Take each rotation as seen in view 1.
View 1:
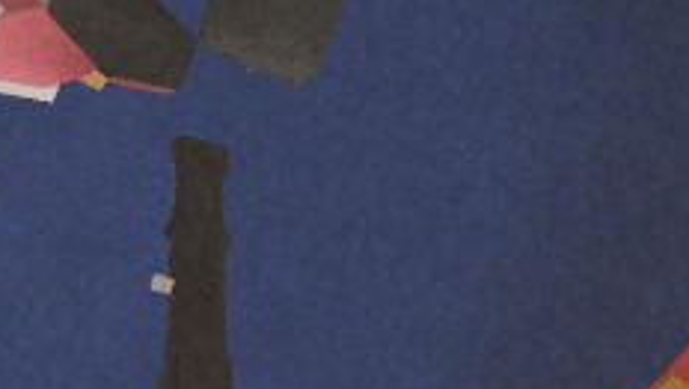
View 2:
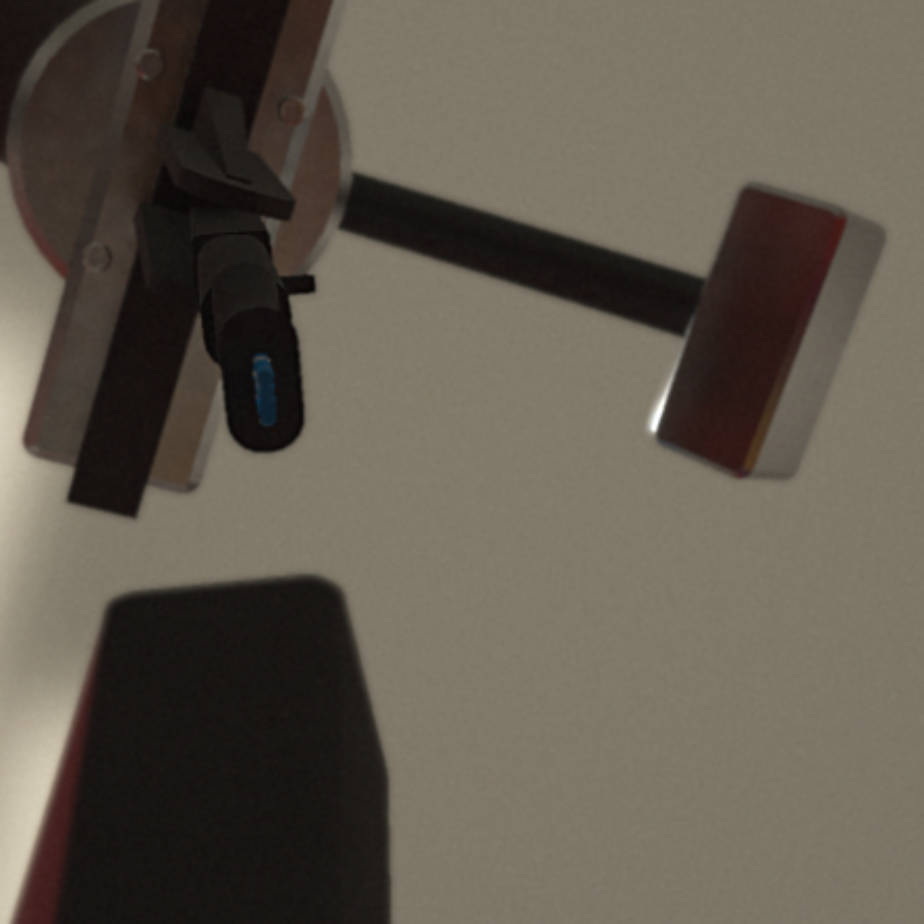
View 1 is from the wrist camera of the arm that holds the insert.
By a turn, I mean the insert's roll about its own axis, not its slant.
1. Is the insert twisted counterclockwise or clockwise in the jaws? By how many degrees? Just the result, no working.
clockwise, 21.7 degrees
